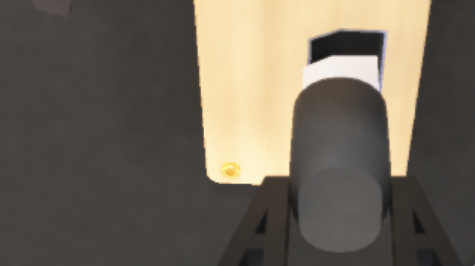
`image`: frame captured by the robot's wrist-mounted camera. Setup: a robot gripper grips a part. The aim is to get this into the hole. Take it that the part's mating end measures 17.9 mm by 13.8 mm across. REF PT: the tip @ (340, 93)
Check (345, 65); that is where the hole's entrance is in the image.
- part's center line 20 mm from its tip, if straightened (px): (339, 173)
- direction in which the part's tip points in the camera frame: [0.00, -0.56, 0.83]

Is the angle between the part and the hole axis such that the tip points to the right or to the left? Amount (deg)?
0°
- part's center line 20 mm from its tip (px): (340, 161)
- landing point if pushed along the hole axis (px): (340, 63)

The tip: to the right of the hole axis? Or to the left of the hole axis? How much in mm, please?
1.0 mm left

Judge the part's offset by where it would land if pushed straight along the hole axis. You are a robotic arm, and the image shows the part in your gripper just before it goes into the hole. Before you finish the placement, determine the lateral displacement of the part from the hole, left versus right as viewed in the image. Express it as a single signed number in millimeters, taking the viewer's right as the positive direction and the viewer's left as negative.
-1.0 mm

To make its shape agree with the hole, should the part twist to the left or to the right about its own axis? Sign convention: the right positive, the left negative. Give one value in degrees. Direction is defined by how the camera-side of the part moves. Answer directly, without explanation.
3

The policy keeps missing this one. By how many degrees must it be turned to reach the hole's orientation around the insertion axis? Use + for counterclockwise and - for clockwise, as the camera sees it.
-3°
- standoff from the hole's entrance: 8.4 mm
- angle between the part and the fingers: 0°

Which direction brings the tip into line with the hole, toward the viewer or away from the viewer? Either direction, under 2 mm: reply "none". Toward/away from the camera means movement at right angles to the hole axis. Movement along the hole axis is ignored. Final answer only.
none

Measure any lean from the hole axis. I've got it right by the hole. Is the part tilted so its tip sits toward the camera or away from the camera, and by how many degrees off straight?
Tip away from the camera, 9°

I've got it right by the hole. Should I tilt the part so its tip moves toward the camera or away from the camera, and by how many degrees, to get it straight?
Tip toward the camera, 9°
